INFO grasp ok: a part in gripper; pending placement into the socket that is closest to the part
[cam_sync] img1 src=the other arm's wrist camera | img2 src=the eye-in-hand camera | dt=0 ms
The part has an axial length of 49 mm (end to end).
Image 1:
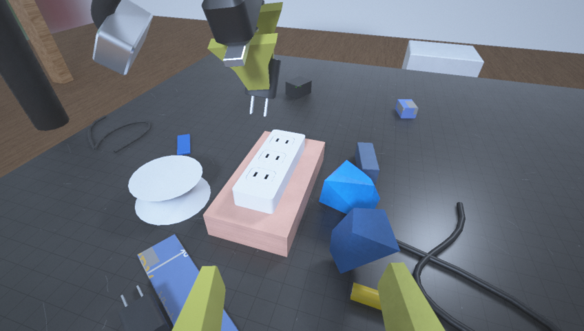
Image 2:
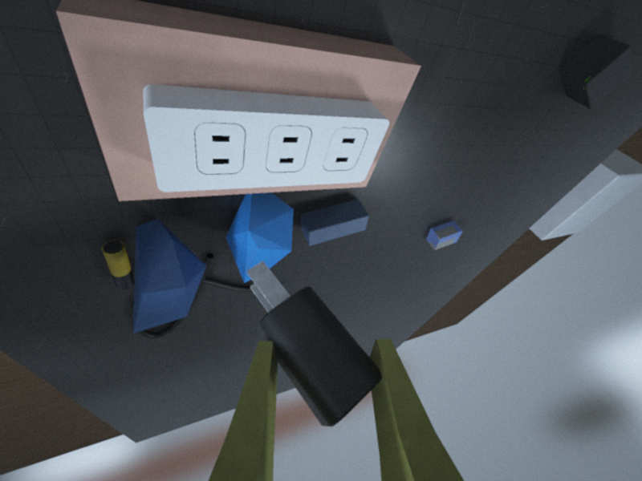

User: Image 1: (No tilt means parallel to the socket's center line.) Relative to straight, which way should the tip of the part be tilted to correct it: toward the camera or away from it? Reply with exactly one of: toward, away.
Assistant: away

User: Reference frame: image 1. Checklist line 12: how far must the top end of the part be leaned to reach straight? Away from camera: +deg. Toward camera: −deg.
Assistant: -17°

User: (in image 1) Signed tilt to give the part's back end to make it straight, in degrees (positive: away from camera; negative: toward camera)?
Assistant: -17°

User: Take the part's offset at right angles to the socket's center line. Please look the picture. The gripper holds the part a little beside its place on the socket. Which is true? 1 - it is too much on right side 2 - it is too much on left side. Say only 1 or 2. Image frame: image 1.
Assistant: 1

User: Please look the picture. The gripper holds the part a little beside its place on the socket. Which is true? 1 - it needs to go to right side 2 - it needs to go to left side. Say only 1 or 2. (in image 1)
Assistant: 2

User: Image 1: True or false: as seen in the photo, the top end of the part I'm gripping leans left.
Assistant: False
